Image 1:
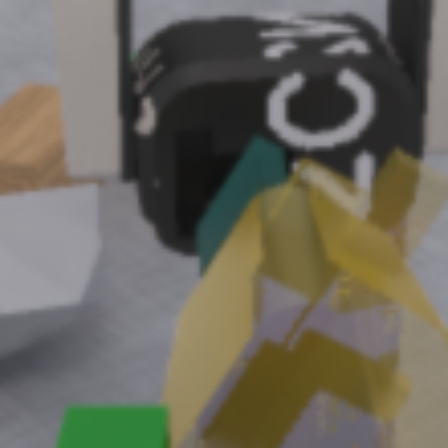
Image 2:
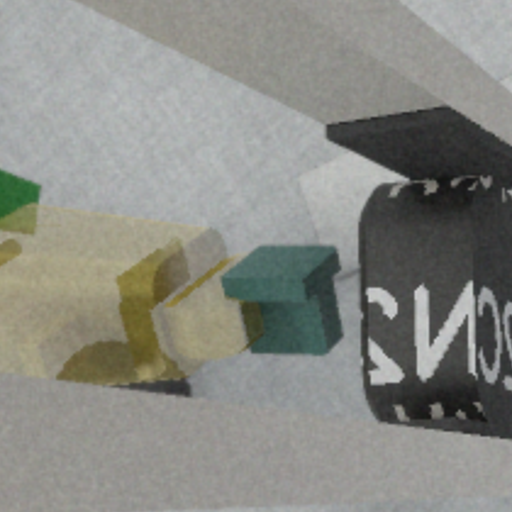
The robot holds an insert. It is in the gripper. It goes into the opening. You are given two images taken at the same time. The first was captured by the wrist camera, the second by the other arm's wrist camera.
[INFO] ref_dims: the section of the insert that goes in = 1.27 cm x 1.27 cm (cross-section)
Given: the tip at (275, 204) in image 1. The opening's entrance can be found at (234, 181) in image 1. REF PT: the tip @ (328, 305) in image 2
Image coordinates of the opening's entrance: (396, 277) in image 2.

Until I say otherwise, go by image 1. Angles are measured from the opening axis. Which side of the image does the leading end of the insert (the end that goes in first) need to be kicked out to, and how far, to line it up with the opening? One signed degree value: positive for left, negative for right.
4°

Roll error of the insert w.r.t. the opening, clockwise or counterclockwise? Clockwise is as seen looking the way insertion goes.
clockwise
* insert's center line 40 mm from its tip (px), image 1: (305, 405)
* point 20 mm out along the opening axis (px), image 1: (258, 262)
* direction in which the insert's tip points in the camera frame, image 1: [-0.09, -0.29, 0.95]
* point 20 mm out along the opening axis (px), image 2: (263, 287)
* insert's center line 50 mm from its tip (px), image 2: (14, 298)
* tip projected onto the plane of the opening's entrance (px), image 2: (393, 300)
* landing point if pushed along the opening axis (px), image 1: (263, 168)
